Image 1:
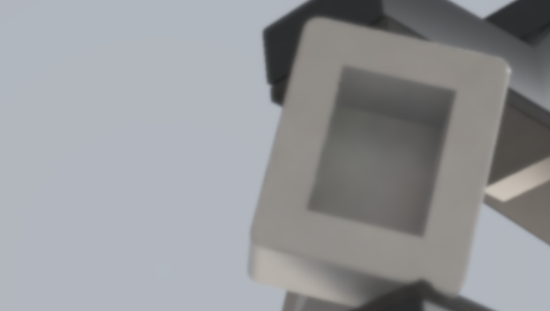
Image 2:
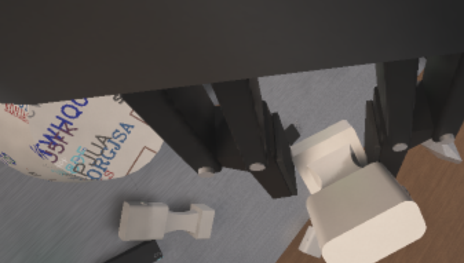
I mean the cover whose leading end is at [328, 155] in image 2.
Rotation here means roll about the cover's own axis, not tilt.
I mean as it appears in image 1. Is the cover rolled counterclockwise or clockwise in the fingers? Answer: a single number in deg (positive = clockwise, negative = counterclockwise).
18
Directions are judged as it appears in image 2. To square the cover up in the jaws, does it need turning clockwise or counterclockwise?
Clockwise
